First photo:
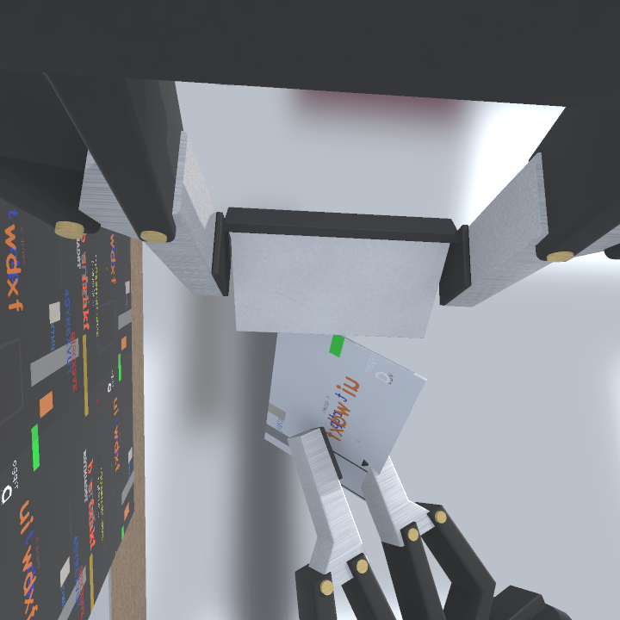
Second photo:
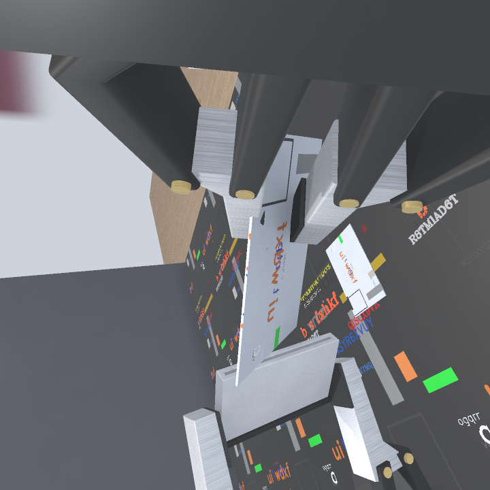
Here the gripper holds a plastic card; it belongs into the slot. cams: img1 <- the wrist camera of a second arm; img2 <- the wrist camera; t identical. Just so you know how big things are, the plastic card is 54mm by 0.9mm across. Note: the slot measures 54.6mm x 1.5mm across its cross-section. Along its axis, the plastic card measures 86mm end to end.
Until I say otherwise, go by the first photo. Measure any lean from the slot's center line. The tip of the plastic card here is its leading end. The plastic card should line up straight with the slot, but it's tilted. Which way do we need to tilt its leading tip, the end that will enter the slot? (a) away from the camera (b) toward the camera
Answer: a

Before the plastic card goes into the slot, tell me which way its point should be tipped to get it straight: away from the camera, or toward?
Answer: Away

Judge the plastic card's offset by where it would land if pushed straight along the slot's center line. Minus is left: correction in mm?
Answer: -6.9 mm

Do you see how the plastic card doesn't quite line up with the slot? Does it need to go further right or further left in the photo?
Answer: It needs to go further left.

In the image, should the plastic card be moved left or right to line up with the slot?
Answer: Left

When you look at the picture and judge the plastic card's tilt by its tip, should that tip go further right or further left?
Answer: The tip should go further left.

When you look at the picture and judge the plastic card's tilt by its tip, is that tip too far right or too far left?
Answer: The tip is too far right.
